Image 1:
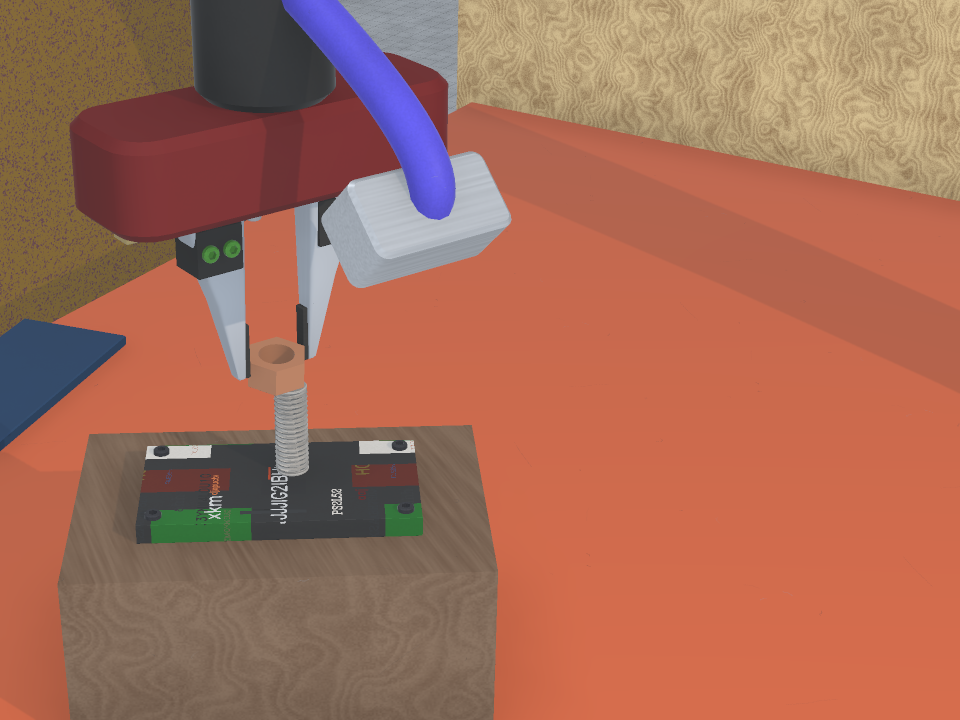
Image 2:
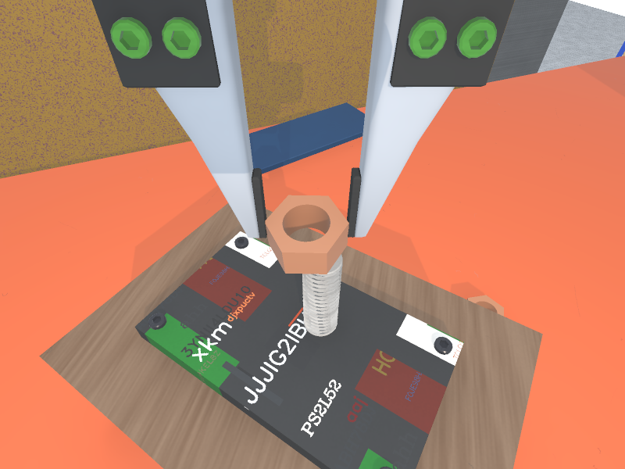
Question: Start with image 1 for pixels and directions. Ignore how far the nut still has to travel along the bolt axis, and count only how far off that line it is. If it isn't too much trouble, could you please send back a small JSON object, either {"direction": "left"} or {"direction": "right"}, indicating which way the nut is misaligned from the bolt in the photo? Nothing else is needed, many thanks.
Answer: {"direction": "left"}
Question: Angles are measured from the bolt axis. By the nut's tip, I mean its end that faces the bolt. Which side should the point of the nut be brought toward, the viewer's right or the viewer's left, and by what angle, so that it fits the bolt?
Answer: The viewer's right, 2°
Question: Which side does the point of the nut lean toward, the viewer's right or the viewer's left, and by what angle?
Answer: The viewer's left, 2°
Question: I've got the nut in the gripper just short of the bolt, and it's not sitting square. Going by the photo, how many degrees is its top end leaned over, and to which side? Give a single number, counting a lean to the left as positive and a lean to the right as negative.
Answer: -2°
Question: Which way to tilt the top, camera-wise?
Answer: Away from the camera.
